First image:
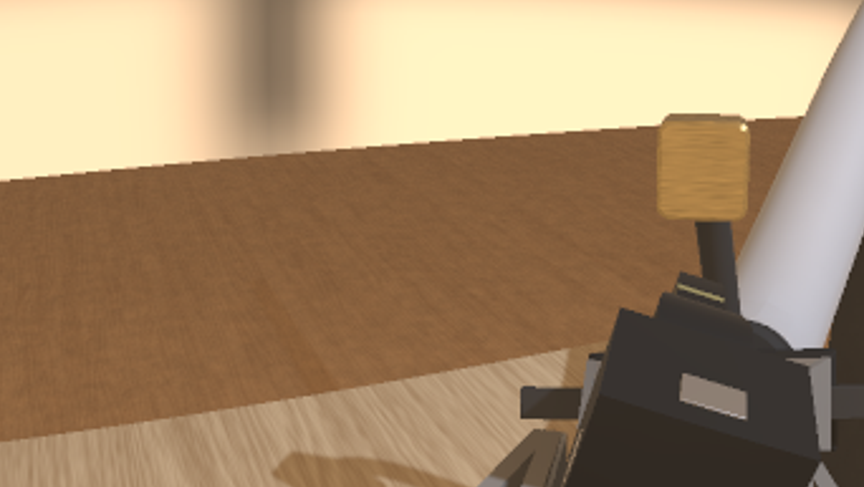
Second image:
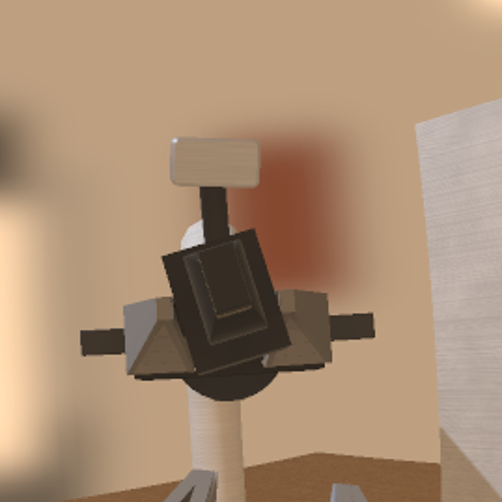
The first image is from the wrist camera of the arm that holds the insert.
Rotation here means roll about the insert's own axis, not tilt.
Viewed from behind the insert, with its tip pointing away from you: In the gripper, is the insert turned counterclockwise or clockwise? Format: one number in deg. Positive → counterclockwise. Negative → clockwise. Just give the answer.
-14
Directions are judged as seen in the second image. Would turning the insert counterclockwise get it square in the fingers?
no
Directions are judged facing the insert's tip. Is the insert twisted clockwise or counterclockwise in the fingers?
counterclockwise
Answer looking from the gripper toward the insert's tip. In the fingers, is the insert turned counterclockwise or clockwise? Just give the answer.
clockwise
